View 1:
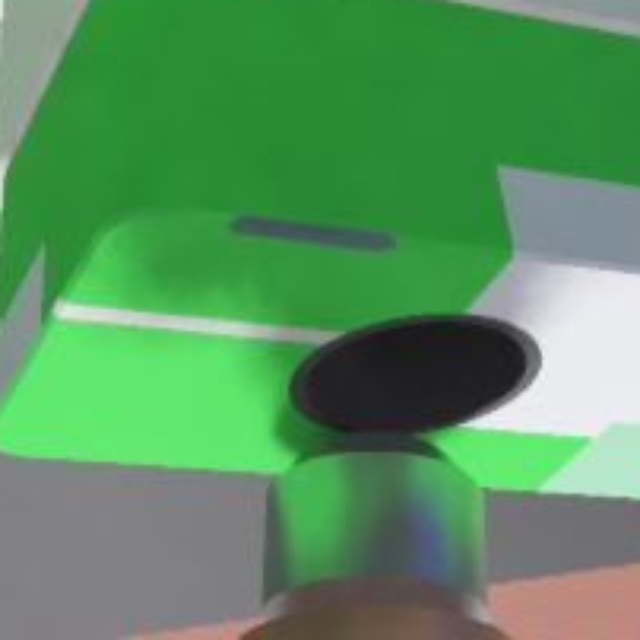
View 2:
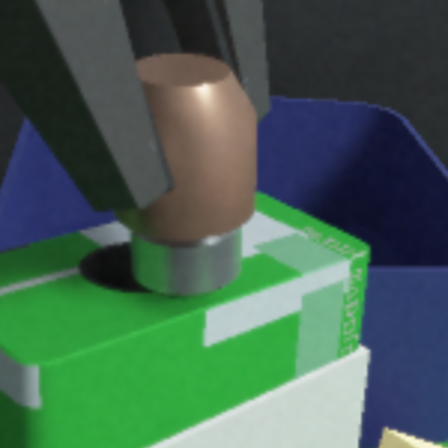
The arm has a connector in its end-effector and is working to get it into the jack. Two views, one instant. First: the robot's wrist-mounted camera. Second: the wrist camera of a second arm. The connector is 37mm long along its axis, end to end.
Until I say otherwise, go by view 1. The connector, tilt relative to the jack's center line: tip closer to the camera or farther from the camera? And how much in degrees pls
1° farther

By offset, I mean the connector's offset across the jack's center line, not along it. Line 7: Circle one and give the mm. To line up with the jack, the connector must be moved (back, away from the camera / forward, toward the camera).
Forward, toward the camera, 10.6 mm

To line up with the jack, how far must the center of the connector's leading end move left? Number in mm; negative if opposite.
-4.3

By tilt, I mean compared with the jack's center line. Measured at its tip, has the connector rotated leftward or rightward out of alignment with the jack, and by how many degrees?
Rightward, 7°

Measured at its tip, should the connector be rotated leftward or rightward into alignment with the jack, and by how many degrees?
Leftward, 7°
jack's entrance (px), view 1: (416, 377)
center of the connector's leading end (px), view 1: (374, 464)
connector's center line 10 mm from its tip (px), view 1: (375, 599)
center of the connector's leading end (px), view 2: (188, 279)
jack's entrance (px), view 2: (141, 265)
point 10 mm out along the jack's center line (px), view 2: (142, 213)
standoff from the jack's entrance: 1.8 mm
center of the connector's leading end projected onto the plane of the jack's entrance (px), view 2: (188, 288)
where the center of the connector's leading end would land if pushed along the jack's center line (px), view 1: (371, 442)
